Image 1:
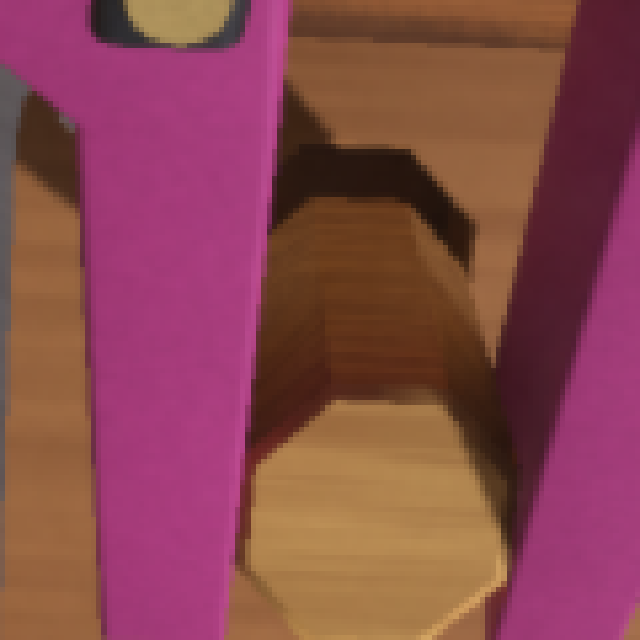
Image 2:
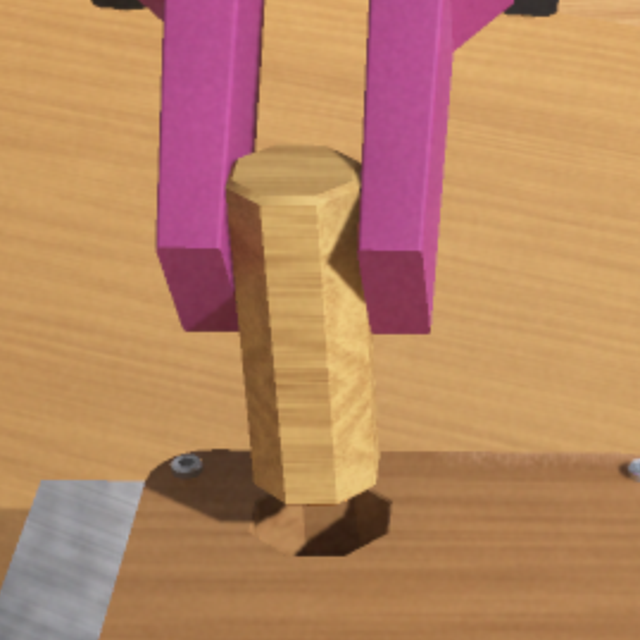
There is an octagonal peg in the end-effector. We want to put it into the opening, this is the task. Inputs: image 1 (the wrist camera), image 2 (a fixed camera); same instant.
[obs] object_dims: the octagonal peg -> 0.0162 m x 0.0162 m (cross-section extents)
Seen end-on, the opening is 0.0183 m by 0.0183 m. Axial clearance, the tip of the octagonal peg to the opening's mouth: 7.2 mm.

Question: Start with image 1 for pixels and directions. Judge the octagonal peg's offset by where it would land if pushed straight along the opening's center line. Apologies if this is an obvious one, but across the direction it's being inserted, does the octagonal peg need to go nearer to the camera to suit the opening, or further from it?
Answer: nearer
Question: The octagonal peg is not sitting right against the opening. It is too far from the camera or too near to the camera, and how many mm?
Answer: Too far from the camera, by 0.8 mm.
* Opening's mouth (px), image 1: (345, 270)
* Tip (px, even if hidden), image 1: (348, 307)
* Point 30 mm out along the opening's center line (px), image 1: (362, 395)
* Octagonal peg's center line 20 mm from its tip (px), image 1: (359, 393)
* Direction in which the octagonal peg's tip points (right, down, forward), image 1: [0.08, -0.50, 0.86]
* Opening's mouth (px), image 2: (321, 516)
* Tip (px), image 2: (317, 475)
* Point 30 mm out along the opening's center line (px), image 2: (307, 322)
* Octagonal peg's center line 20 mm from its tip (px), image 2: (307, 345)
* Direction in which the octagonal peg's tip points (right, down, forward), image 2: [-0.03, 0.80, 0.60]
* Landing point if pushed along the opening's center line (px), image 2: (320, 519)
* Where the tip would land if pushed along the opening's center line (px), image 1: (344, 280)
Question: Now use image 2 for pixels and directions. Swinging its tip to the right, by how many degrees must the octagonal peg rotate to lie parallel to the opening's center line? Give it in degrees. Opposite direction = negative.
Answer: -0.1
